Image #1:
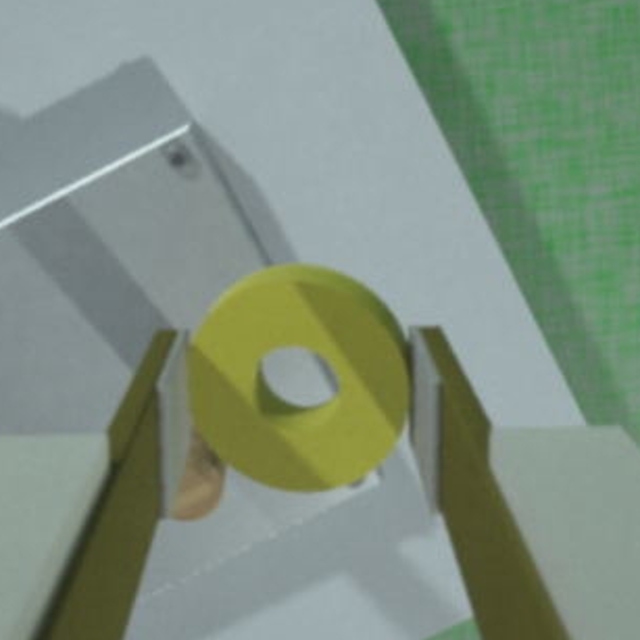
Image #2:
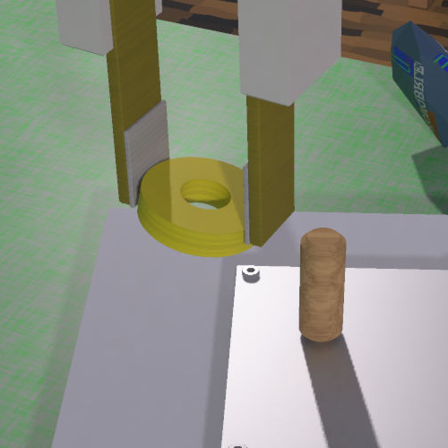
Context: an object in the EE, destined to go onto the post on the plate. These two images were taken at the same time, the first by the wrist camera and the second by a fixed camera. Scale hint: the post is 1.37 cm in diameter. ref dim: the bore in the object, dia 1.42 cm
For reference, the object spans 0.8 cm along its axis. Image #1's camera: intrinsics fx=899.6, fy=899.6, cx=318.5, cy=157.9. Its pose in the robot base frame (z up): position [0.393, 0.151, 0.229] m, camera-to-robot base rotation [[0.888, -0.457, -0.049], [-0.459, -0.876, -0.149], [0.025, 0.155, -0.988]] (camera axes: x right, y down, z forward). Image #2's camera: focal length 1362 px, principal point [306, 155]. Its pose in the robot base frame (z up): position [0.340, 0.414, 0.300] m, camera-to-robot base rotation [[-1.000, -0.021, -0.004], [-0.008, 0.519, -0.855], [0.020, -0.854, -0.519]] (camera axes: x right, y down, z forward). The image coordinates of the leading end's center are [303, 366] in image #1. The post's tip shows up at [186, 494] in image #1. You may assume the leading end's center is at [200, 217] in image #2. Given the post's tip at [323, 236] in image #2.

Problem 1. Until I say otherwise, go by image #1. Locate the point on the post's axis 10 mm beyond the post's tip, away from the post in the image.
[179, 523]
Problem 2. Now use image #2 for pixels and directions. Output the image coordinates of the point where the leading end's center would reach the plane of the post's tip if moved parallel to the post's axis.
[202, 271]
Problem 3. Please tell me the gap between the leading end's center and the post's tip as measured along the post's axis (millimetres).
18.4 mm
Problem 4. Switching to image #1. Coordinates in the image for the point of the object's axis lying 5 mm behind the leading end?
[298, 380]
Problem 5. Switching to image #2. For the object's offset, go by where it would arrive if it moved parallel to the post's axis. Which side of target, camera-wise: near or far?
Near.
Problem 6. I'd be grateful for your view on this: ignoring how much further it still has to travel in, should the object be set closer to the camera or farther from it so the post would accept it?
farther
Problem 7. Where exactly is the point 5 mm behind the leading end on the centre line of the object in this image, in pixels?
[203, 203]
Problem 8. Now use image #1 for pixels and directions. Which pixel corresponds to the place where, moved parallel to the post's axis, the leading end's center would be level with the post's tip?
[303, 328]
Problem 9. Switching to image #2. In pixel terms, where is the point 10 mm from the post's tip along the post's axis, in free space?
[324, 208]
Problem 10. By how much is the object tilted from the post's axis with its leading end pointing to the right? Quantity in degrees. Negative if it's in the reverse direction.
-10
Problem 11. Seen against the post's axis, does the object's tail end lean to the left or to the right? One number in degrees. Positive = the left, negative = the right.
-10
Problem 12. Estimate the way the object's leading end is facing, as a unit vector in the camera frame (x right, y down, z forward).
[-0.20, 0.82, 0.54]
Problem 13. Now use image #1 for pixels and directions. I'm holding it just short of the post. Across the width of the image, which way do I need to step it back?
To the left.
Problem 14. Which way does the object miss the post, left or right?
right
